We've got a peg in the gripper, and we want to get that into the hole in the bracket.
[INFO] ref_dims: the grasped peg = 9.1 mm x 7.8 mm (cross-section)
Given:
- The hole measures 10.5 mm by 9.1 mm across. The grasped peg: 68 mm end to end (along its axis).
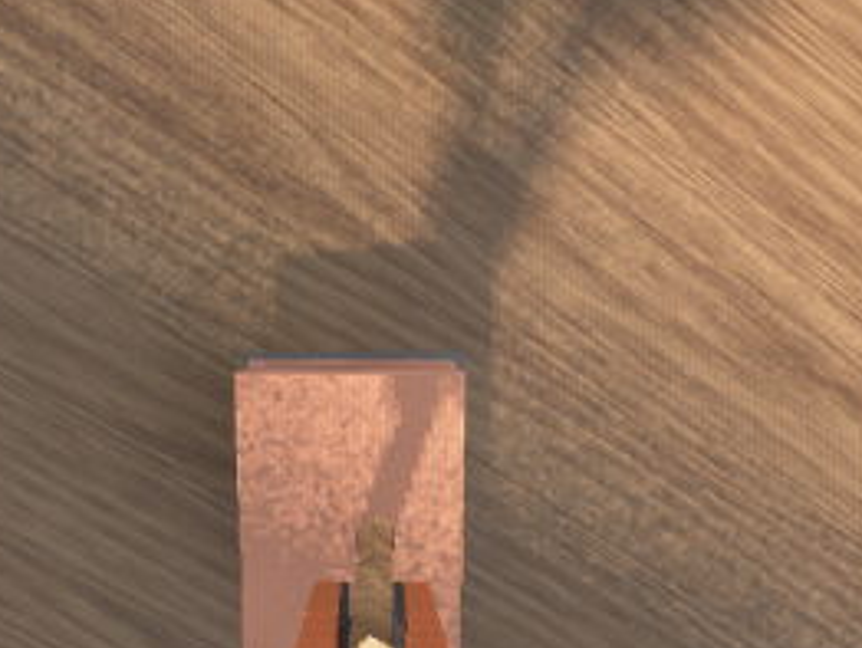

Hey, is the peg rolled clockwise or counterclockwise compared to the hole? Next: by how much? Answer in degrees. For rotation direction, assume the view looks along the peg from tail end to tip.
0°

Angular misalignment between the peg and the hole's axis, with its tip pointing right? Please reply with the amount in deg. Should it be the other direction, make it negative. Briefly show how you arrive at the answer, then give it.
Tip at [375, 532]
50 mm back along its center line: [372, 616]
If it were straight, that would be at [376, 601]
The difference has a component of 4.6 px left
At about 5.21 px/mm, that's 4.6 / 5.21 = 0.9 mm
Its tail end leans asin(0.9 / 50) = 1° that way, so its tip points right
Answer: +1

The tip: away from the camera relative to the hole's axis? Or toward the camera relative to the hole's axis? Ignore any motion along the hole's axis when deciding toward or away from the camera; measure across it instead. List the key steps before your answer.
Tip at [375, 532], hole at [376, 538]
Gap along the axis ≈ 2.1 mm
Pushed straight in, it lands at [375, 530]
Its miss has a component of 7.7 px toward the camera
Scale that way ≈ 3.96 px/mm
Offset = 7.7 / 3.96 = 1.9 mm
Answer: Toward

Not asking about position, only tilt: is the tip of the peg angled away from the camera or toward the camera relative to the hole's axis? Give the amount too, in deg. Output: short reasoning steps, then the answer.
Tip at [375, 532]
50 mm back along its center line: [372, 616]
If it were straight, that would be at [376, 601]
The difference has a component of 15.4 px away from the camera
At about 4.93 px/mm, that's 15.4 / 4.93 = 3.1 mm
Its tail end leans asin(3.1 / 50) = 4° that way, so its tip points toward the camera
Answer: Toward, 4°
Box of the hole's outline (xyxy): [357, 518, 394, 557]
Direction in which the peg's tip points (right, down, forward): [0.02, -0.30, 0.95]
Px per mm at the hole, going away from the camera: 4.0
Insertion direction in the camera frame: [0.00, -0.24, 0.97]
